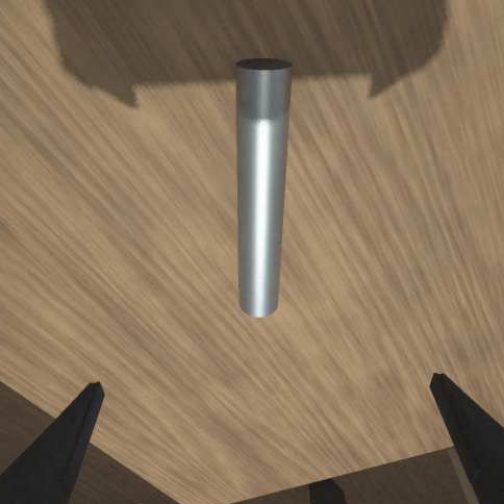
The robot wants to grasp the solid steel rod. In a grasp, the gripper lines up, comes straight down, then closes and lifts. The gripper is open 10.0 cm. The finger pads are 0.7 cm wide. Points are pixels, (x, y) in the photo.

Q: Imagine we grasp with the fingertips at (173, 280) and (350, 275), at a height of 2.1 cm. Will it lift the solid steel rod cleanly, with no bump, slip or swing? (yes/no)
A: no
